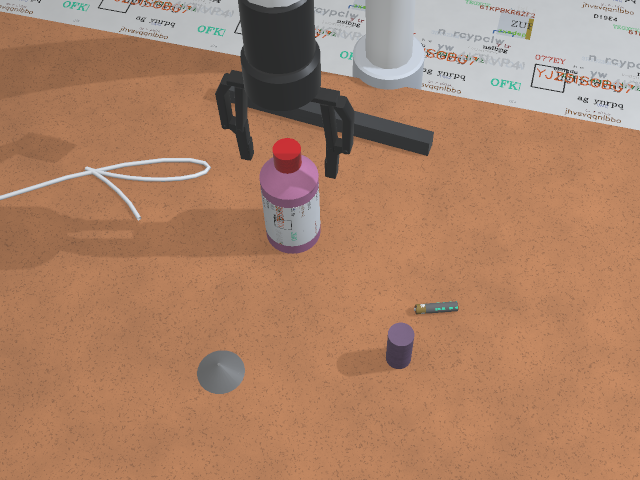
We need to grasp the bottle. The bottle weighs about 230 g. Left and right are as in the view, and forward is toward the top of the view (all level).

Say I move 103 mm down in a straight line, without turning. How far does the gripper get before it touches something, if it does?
About 85 mm
